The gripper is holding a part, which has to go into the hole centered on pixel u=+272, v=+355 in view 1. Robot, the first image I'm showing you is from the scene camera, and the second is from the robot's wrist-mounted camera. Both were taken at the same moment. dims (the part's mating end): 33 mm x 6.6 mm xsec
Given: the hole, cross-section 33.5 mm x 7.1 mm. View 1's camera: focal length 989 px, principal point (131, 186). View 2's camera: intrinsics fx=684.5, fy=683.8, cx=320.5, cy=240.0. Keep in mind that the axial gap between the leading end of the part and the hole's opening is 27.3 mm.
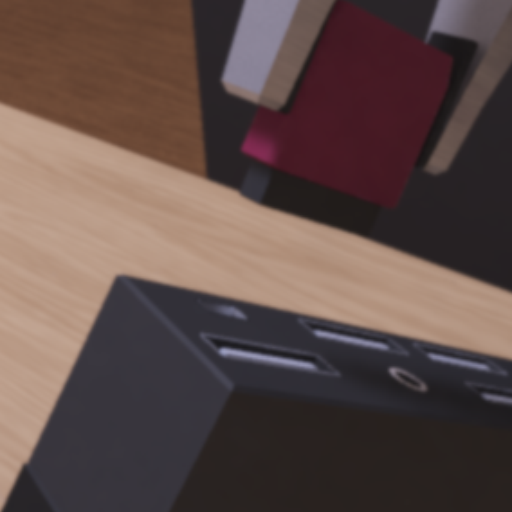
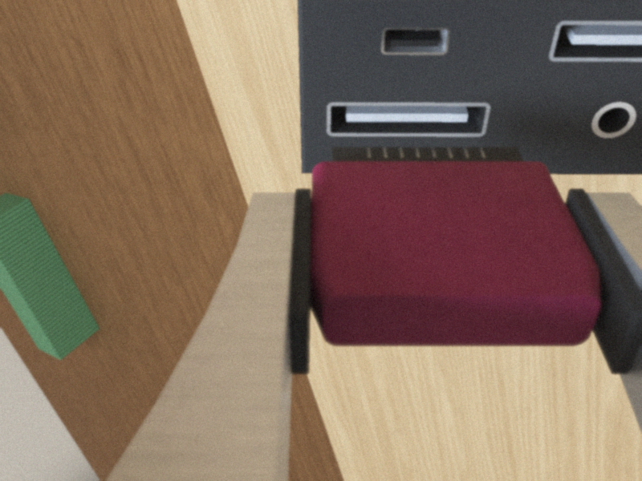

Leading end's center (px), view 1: (305, 217)
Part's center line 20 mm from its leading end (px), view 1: (344, 126)
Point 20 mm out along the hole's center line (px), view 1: (317, 269)
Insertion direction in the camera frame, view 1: [-0.41, 0.89, 0.20]
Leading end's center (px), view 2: (422, 162)
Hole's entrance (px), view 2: (407, 119)
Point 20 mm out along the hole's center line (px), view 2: (416, 176)
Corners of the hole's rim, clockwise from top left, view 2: (330, 105), (486, 106), (481, 133), (330, 133)
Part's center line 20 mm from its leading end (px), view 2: (437, 227)
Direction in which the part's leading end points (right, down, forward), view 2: [0.00, -0.60, 0.80]
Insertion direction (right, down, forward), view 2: [0.01, -0.68, 0.73]
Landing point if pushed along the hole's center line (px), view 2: (409, 84)
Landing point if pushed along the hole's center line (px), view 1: (246, 332)
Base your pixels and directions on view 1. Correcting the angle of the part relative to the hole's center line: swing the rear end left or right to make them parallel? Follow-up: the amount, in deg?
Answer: 4.2 degrees right
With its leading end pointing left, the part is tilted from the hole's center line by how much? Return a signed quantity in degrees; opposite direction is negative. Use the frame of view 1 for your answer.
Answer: -4.2
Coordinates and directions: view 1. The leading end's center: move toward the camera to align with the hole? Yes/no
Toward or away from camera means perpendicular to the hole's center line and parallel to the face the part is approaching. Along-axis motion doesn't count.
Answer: Yes
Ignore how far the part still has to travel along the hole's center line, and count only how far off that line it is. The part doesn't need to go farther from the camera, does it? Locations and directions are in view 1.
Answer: No, it doesn't.
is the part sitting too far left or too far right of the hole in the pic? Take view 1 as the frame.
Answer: too far left
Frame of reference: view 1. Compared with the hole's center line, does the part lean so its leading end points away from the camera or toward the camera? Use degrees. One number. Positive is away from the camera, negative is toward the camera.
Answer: -4.3
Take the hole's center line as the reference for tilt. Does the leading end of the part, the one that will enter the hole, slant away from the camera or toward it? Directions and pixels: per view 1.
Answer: toward
